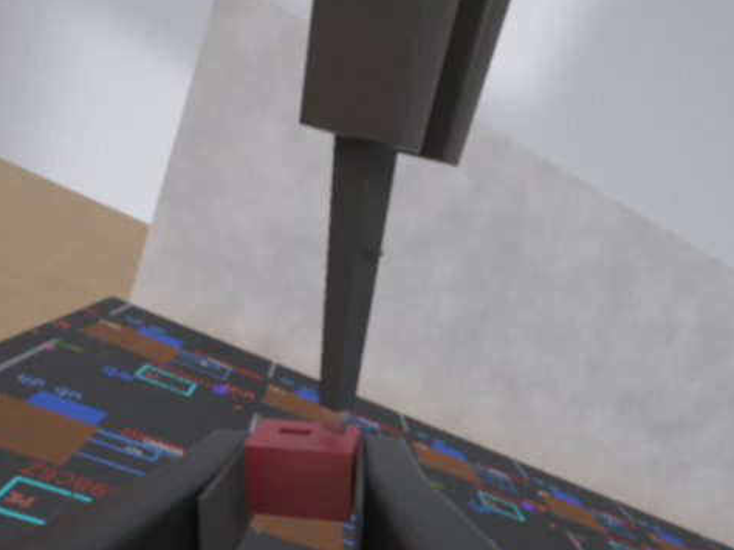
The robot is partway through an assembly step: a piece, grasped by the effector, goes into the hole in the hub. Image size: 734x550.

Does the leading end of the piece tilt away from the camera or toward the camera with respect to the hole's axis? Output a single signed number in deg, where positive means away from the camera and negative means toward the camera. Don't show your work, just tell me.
-6
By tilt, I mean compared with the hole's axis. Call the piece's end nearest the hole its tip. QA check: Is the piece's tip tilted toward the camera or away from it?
The tip is tilted 6° toward the camera.
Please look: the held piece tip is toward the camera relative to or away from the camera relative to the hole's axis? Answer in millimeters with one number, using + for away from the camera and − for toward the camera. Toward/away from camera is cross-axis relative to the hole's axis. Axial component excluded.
-3
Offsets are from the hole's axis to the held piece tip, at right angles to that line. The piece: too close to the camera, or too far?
Too close
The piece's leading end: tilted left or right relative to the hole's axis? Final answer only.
left
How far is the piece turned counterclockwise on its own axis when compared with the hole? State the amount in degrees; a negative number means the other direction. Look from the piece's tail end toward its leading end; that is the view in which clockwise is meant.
-42
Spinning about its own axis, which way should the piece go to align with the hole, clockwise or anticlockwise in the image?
It should go anticlockwise.
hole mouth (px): x=294, y=431
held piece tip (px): x=333, y=431
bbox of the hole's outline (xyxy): [277, 427, 311, 434]
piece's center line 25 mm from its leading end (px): x=347, y=309
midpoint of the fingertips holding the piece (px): x=384, y=147
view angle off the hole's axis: 64 degrees
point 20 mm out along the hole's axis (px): x=292, y=339
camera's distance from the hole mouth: 9.4 cm
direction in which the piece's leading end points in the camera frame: [-0.12, 0.97, 0.22]
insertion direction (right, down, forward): [-0.02, 0.94, 0.33]
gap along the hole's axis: 1 mm
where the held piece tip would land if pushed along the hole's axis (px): x=332, y=436
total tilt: 9 degrees
